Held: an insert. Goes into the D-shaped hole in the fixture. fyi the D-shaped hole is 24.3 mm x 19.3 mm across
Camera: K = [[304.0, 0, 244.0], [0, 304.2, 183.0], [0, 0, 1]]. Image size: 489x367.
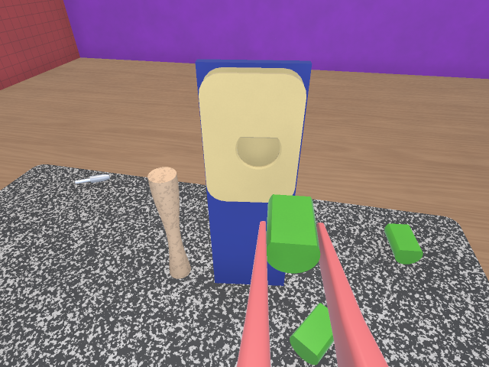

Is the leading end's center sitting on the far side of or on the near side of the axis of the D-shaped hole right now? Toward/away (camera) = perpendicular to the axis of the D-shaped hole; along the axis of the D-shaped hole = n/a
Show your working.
Leading end at [290, 205], D-shaped hole at [258, 150]
Gap along the axis ≈ 28.6 mm
Pushed straight in, it lands at [286, 174]
Its miss has a component of 26.5 px to the far side
Scale that way ≈ 1.46 px/mm
Offset = 26.5 / 1.46 = 18.2 mm
Answer: Far side
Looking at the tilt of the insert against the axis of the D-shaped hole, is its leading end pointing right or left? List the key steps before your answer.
Leading end at [290, 205]
30 mm back along its center line: [292, 247]
If it were straight, that would be at [295, 249]
The difference has a component of 3.3 px left
At about 2.29 px/mm, that's 3.3 / 2.29 = 1.4 mm
Its tail end leans asin(1.4 / 30) = 3° that way, so its leading end points right
Answer: Right
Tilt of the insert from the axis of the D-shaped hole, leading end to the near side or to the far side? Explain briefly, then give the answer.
Leading end at [290, 205]
30 mm back along its center line: [292, 247]
If it were straight, that would be at [295, 249]
The difference has a component of 1.9 px to the near side
At about 1.55 px/mm, that's 1.9 / 1.55 = 1.2 mm
Its tail end leans asin(1.2 / 30) = 2° that way, so its leading end points to the far side
Answer: Far side
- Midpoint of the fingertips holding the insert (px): [290, 229]
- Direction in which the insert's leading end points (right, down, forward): [0.10, -0.56, 0.83]
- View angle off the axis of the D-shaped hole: 30°
